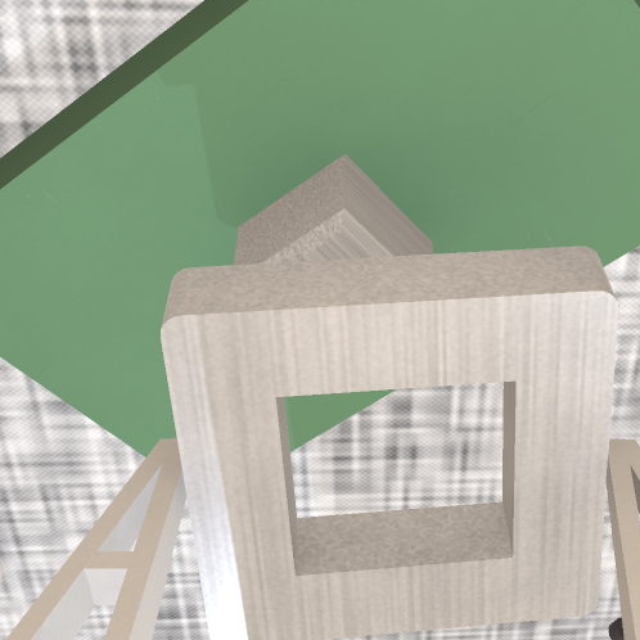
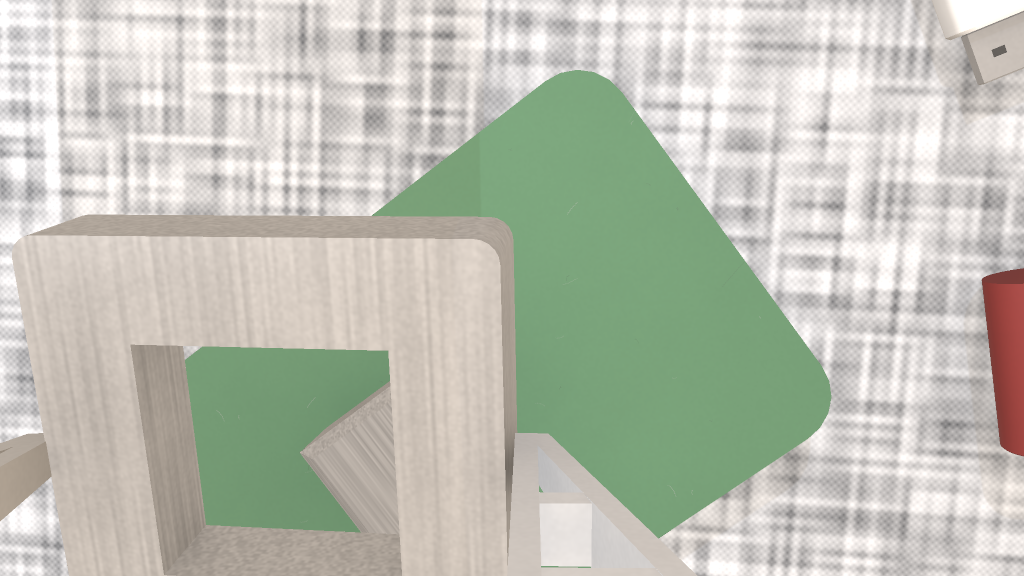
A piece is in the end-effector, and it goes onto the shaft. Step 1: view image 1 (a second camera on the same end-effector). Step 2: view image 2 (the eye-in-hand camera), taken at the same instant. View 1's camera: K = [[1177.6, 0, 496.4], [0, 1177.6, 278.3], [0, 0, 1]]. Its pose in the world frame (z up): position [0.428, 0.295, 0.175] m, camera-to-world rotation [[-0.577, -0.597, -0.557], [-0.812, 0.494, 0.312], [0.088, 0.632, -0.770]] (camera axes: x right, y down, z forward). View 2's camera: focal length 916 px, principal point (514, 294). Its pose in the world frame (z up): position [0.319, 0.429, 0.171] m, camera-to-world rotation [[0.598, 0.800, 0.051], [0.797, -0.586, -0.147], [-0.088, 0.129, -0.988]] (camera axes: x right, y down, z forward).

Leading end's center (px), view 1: (396, 427)
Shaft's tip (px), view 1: (335, 299)
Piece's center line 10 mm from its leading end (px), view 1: (400, 469)
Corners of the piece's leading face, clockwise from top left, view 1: (168, 267), (600, 243), (582, 558), (218, 589)
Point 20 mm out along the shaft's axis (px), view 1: (332, 388)
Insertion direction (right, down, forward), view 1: [-0.09, -0.63, 0.77]
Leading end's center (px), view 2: (303, 426)
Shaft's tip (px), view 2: (394, 473)
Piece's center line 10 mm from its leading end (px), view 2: (277, 459)
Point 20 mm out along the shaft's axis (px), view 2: (362, 519)
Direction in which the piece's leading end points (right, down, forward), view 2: [0.12, -0.28, 0.95]
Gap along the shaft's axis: 0.017 m
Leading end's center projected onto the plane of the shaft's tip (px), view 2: (337, 398)
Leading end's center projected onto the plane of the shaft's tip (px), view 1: (394, 353)
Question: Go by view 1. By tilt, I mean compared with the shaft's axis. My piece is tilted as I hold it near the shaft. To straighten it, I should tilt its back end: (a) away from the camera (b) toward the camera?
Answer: a
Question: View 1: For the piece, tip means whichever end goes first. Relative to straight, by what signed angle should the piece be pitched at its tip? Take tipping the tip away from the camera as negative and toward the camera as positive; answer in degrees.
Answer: +9°
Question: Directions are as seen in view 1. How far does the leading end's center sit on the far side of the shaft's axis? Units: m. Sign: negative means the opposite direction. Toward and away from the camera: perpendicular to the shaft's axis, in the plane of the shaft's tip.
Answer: 0.012
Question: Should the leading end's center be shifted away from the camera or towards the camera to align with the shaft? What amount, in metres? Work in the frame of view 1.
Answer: 0.012 m towards
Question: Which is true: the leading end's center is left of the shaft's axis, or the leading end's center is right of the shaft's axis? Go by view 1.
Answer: Right
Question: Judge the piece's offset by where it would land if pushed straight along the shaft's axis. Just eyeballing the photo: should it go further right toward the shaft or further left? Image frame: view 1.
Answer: It should go further left.
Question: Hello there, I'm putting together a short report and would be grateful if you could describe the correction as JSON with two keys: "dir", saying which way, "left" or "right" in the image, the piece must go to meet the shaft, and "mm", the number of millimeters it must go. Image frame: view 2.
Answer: {"dir": "right", "mm": 9}
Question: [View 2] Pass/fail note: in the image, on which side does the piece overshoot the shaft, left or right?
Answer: Left
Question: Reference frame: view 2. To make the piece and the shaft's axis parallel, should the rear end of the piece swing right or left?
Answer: Right
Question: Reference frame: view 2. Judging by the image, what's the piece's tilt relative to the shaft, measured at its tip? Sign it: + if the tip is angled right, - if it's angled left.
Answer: 2°
